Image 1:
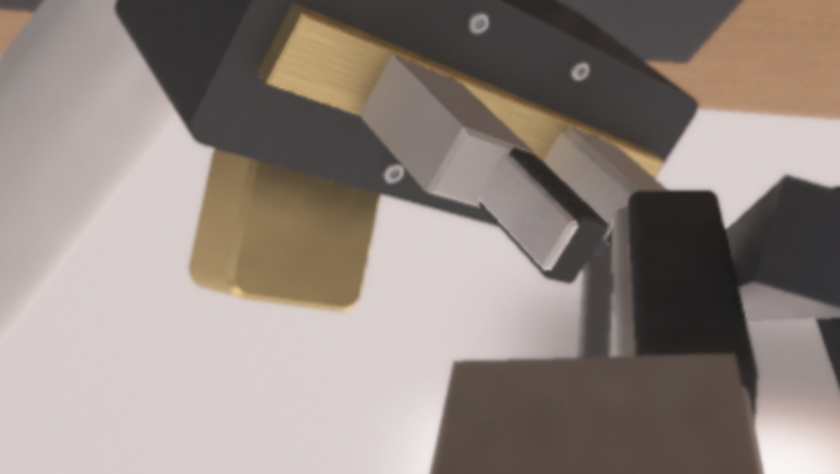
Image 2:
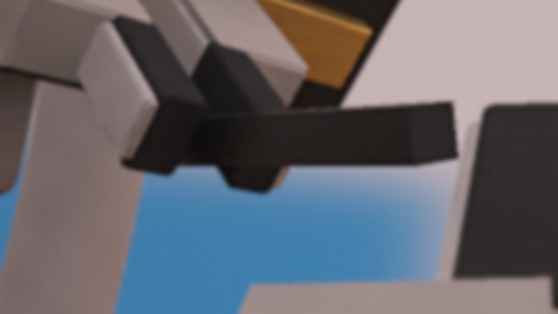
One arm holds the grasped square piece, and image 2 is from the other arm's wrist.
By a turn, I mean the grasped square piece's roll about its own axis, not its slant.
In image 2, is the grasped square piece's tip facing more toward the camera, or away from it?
toward
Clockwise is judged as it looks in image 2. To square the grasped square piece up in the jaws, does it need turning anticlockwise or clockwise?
clockwise
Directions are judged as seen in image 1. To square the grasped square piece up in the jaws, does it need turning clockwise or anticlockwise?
anticlockwise
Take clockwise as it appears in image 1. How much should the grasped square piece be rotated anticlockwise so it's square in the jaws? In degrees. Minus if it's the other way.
18
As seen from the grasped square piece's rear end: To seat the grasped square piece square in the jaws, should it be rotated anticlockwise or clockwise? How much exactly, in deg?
anticlockwise, 18 degrees
